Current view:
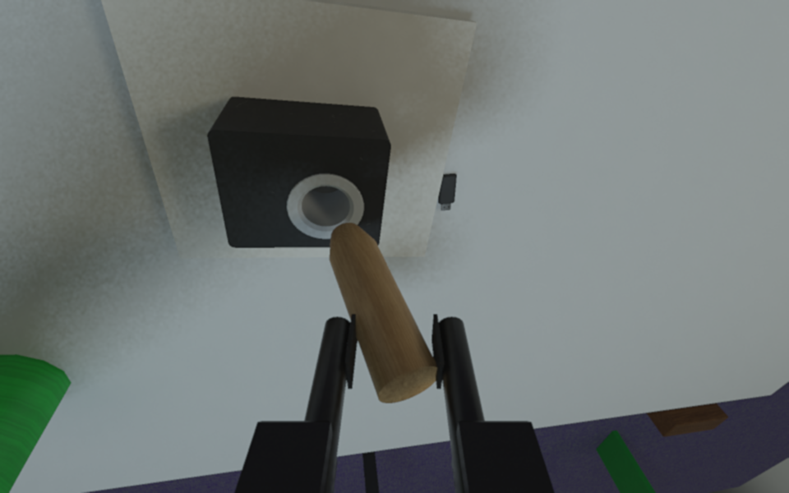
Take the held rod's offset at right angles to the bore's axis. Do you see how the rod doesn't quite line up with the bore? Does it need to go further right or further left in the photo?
It needs to go further left.
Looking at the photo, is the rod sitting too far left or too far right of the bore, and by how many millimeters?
Too far right, 9.4 mm
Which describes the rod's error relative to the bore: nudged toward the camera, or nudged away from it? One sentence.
It's nudged away from the camera.
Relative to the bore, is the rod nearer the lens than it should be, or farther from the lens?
Farther
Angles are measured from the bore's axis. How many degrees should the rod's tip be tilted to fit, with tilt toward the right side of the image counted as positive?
13°
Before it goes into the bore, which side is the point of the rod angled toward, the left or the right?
It's angled toward the left.
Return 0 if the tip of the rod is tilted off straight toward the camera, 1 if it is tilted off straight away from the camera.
0
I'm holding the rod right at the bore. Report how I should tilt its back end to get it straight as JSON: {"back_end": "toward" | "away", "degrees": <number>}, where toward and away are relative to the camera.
{"back_end": "toward", "degrees": 6}
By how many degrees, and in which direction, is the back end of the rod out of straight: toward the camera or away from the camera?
6°, away from the camera
